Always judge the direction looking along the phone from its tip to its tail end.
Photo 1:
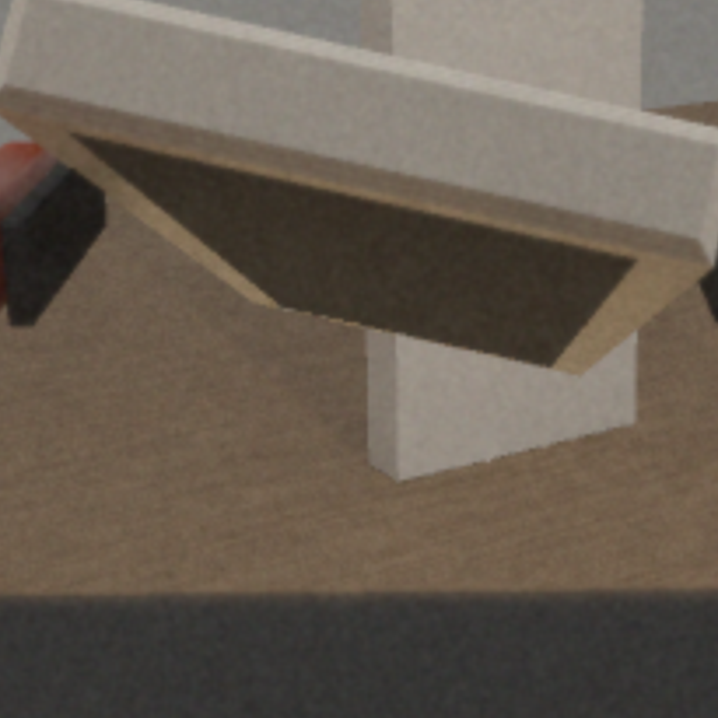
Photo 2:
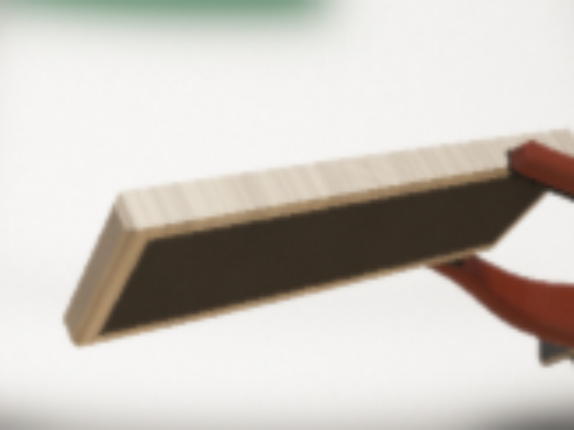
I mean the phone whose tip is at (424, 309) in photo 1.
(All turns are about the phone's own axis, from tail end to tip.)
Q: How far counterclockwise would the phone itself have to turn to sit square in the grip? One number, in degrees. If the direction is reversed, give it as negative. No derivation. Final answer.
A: -13.0
